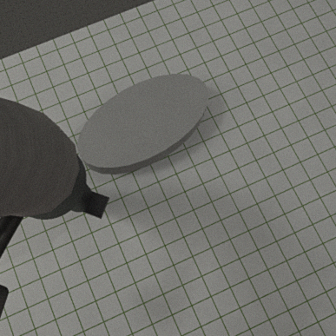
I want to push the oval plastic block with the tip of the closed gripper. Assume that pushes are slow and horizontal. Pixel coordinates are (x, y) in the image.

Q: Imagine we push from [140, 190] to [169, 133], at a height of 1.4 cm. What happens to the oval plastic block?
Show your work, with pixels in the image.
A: In the image, it goes mostly up.
The center of mass is at [144, 124].
The push's line passes right of the center of mass.
Pushing up, right of the center of mass, turns it counterclockwise.
Answer: It slides, and turns counterclockwise by about 15° (seen from above).
